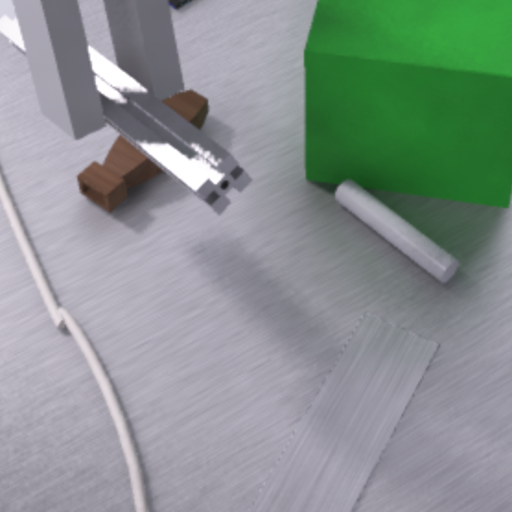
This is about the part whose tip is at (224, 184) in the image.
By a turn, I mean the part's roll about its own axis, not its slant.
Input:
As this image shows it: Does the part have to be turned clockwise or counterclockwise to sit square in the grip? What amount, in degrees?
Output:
Clockwise, 26°

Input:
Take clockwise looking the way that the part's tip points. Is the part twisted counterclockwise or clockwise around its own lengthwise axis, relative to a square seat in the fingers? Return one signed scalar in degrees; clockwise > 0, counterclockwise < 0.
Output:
26
